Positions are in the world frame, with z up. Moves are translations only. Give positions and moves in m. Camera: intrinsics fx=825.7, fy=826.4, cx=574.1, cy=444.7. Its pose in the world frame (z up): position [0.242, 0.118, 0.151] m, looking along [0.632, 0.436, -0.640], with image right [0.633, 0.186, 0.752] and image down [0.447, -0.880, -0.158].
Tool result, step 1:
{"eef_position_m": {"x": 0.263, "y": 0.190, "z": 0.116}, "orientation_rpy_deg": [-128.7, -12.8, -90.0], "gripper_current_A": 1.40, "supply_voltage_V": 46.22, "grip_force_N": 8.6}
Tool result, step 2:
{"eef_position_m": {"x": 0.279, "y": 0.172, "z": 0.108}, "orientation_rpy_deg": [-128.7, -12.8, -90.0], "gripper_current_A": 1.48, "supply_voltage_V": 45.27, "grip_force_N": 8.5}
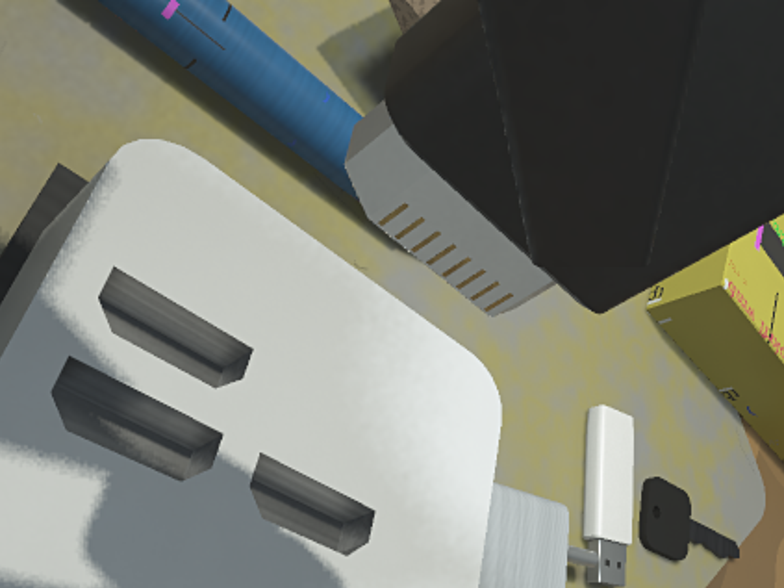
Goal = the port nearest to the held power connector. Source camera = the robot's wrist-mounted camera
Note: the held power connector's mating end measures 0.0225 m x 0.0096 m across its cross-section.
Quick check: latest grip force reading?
8.5 N
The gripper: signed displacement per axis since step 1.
{"x": 0.016, "y": -0.018, "z": -0.008}
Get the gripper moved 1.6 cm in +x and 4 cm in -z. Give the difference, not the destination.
{"x": 0.016, "y": 0.000, "z": -0.040}
